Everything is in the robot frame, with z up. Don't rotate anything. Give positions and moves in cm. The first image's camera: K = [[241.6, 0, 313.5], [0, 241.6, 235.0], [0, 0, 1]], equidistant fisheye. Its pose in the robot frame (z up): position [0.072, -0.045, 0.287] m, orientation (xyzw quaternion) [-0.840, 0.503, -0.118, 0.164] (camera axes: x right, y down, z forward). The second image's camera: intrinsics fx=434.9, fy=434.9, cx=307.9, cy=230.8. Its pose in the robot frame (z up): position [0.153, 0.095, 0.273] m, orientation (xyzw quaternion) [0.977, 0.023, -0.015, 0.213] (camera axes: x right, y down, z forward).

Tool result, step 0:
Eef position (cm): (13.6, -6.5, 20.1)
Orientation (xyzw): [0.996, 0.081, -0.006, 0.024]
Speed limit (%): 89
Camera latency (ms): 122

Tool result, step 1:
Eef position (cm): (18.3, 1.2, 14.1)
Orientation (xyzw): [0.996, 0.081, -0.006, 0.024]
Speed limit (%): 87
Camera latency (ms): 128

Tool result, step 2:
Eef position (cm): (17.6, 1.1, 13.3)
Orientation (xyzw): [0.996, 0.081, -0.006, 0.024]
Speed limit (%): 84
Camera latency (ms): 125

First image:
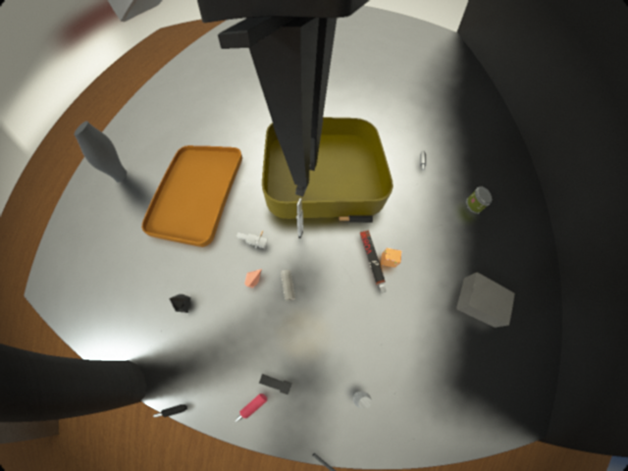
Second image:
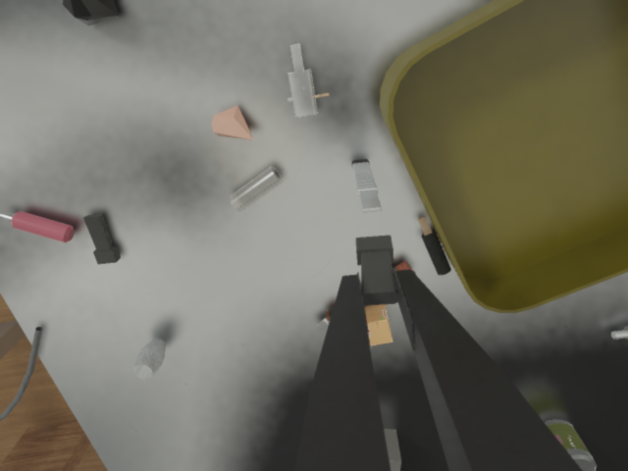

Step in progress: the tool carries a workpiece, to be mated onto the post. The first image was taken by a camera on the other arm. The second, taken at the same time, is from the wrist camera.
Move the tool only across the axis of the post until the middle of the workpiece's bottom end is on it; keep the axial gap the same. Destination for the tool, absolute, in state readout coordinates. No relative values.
(17.8, 1.5, 13.3)
